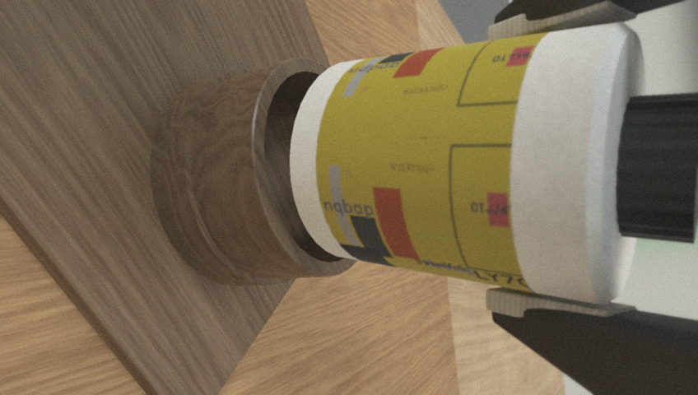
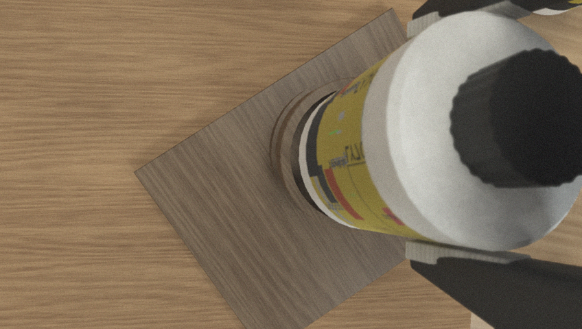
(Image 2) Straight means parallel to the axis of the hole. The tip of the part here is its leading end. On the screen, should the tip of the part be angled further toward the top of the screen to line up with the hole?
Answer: Yes

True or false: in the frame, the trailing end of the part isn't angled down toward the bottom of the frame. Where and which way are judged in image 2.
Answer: True

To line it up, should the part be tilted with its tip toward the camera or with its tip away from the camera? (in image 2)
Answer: Tilt it 5° with its tip away from the camera.
